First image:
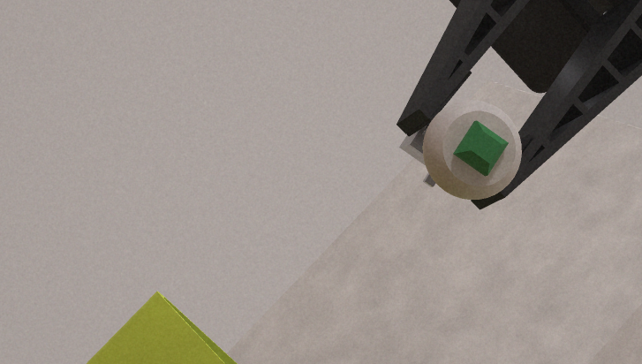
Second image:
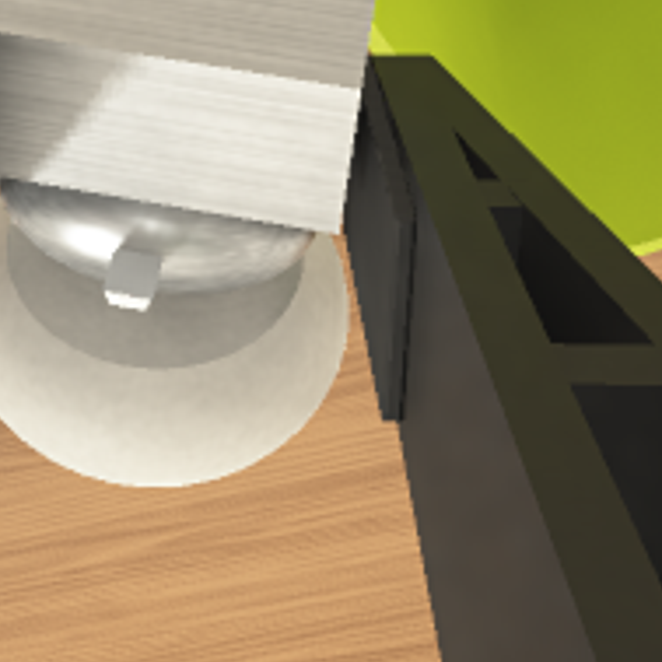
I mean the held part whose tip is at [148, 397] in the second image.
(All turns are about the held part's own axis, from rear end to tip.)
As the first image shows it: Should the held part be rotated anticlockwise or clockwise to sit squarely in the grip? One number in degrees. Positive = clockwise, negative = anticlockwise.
+11
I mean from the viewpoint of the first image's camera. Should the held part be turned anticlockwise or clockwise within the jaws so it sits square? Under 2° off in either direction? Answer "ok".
clockwise
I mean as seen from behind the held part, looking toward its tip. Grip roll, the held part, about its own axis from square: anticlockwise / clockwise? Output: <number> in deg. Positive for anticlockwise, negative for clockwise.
-11
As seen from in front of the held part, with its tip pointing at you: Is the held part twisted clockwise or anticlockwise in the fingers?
anticlockwise
